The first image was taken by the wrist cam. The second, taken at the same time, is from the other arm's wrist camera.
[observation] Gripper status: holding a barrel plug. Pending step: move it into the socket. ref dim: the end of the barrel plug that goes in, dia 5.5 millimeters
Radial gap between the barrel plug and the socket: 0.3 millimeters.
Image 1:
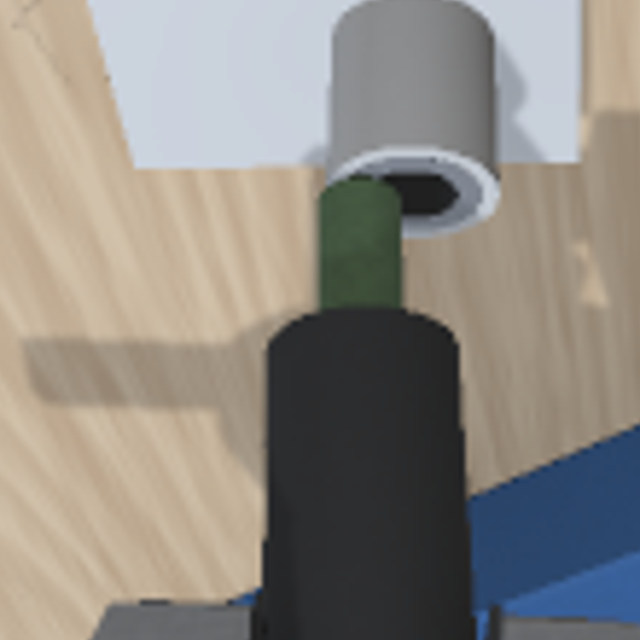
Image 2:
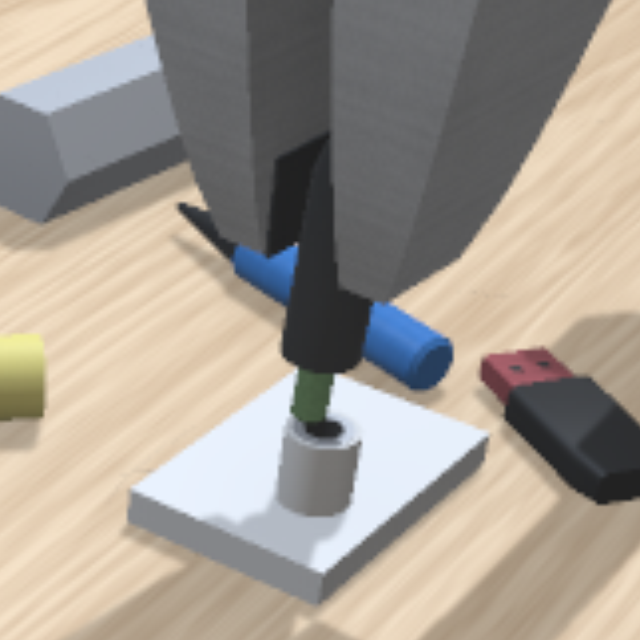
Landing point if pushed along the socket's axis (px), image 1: (358, 186)
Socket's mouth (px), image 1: (412, 194)
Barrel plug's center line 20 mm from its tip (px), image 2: (331, 298)
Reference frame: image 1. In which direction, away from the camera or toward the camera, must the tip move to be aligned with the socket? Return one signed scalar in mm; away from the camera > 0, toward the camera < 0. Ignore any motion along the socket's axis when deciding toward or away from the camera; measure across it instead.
+1
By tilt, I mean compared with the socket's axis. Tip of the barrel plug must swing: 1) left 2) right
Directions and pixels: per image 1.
2
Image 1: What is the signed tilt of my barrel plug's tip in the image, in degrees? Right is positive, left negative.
-3°
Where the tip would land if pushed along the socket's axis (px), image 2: (307, 417)
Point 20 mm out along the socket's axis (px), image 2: (343, 307)
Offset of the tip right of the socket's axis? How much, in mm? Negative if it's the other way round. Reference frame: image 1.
-4
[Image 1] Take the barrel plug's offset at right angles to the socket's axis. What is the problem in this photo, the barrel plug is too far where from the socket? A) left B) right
A
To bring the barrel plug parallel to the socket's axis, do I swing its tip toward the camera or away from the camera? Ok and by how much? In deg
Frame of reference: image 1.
0°
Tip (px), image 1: (358, 190)
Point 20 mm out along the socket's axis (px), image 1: (411, 505)
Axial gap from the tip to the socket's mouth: 0 mm
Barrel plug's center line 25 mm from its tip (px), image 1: (368, 593)
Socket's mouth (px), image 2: (324, 428)
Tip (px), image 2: (307, 416)
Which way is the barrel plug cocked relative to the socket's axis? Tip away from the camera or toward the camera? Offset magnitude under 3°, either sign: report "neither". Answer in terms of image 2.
neither
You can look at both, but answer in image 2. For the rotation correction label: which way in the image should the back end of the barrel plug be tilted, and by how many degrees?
Left, 2°
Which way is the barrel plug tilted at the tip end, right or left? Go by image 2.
Left
